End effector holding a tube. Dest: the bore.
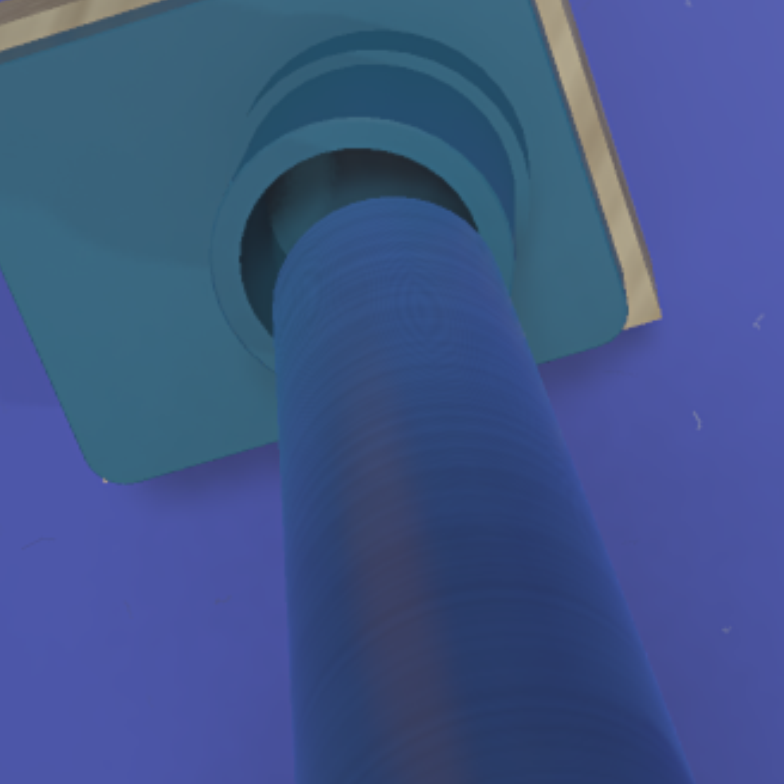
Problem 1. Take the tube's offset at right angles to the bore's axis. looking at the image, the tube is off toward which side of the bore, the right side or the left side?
the right side
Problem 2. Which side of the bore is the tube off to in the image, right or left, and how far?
Right, 4.4 mm
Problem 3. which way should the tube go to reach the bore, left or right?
left
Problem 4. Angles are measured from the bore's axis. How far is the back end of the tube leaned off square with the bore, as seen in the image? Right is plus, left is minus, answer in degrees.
8°
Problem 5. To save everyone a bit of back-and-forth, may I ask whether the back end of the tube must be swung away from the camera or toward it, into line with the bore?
Away
